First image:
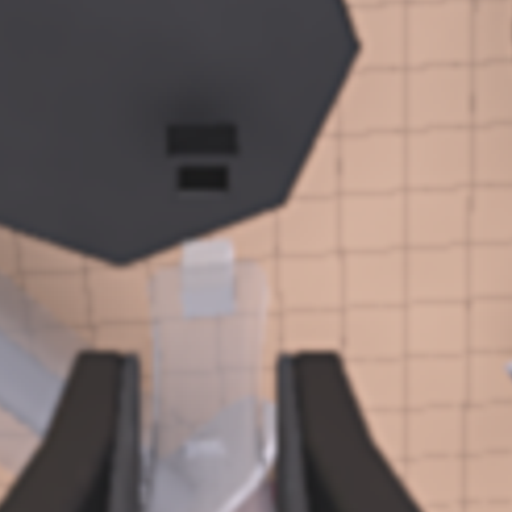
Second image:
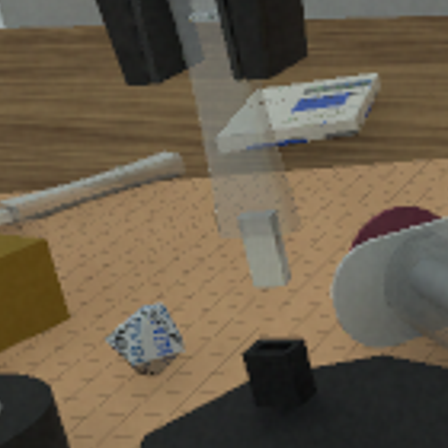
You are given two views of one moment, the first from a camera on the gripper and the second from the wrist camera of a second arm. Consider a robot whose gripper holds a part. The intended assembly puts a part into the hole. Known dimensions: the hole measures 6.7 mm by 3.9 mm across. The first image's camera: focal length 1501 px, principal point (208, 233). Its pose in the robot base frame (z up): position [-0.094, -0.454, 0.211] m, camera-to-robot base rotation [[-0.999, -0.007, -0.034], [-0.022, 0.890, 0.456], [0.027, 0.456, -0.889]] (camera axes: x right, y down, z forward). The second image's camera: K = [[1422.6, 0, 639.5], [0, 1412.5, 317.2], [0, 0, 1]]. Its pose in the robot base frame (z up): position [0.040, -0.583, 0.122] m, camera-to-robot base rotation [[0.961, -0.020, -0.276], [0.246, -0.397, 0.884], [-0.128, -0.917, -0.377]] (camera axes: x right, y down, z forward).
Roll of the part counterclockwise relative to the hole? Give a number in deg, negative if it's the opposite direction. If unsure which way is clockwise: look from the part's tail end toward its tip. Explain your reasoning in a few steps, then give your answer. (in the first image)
Across its tip, its midline runs from (183, 255) to (232, 250)
Matched to the hole, that would run from (183, 252) to (232, 252)
So it's rolled about 7° counterclockwise
=> 7
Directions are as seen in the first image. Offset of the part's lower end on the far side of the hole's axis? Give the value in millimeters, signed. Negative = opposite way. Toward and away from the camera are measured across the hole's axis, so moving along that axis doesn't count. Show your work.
The first image: tip at (208, 252), hole at (203, 179)
The second image: tip at (273, 283), hole at (273, 346)
Let g be the gap along the axis, d the offset away from the first image's camera, and s the offset to the right in the first image
s ≈ 0.0 mm
In the first image it looks 9.6 mm out along the axis: 0.43 g + 0.91 d = 9.6
In the second image it looks 11.6 mm out along the axis: 0.94 g + 0.31 d + 0.17 s = 11.6
Solving: g = 10.5 mm, d = 5.6 mm
=> 5.6
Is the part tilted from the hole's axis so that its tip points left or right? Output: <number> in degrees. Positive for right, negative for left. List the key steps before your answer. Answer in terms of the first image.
Tip at (208, 252)
50 mm back along its center line: (208, 469)
If it were straight, that would be at (221, 482)
The difference has a component of 12.6 px left
At about 9.82 px/mm, that's 12.6 / 9.82 = 1.3 mm
Its tail end leans asin(1.3 / 50) = 1° that way, so its tip points right
=> 1
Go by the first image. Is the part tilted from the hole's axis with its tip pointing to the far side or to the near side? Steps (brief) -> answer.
If it were straight, the part would be seen about 28° from end-on
It's seen about 26° from end-on
Its tail end leans 28 - 26 = 2° to the near side, so its tip points to the far side
=> far side
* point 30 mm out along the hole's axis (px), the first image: (209, 287)
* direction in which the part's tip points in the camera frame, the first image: [0.00, -0.43, 0.90]
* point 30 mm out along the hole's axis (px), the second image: (235, 194)
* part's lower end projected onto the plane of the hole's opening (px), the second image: (285, 333)
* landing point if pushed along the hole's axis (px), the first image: (206, 217)
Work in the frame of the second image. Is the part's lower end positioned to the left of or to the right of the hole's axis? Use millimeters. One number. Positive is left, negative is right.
-2.7
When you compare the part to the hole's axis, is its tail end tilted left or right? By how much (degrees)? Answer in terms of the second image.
0°
